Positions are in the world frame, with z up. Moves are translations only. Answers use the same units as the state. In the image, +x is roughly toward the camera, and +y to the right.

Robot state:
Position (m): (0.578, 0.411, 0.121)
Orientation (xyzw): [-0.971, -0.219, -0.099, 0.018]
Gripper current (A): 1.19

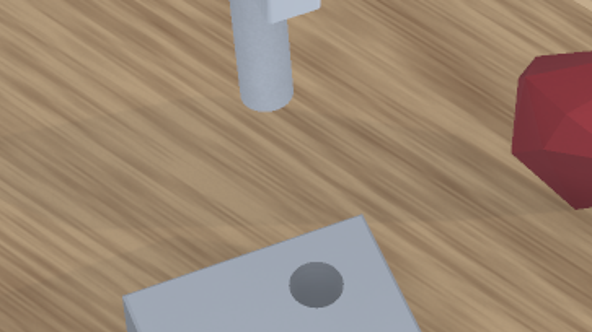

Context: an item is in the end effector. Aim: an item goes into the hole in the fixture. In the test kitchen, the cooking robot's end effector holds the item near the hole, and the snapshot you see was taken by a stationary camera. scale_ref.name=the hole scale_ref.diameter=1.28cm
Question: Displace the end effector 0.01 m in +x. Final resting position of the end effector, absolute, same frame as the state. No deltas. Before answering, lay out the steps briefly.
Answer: Now at (0.578, 0.411, 0.121)
Move by (0.010, 0.000, 0.000)
x: 0.578 + 0.010 = 0.588
y: 0.411 + 0.000 = 0.411
z: 0.121 + 0.000 = 0.121
Answer: (0.588, 0.411, 0.121)

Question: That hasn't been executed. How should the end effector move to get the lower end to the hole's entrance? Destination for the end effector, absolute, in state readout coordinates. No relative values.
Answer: (0.586, 0.422, 0.060)
